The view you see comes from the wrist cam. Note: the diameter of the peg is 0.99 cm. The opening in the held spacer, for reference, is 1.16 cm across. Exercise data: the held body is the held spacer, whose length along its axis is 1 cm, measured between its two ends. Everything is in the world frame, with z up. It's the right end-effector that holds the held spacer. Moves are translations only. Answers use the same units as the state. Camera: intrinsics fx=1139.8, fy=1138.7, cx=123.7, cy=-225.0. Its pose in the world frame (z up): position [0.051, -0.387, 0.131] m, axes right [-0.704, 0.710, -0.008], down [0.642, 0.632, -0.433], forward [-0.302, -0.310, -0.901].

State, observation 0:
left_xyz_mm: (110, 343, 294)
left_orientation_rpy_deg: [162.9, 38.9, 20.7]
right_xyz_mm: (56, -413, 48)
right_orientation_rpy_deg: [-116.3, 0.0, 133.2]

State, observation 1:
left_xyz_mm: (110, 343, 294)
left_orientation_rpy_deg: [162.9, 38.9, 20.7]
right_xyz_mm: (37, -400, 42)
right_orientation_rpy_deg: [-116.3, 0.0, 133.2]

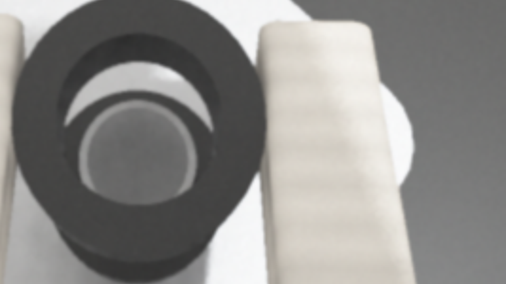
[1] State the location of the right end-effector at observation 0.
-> (56, -413, 48)

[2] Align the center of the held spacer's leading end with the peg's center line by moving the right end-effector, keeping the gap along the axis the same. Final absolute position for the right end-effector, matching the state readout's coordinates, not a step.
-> (37, -400, 42)

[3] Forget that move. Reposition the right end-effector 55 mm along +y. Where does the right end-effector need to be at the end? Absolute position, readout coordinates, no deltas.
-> (37, -345, 42)

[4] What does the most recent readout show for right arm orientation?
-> [-116.3, 0.0, 133.2]
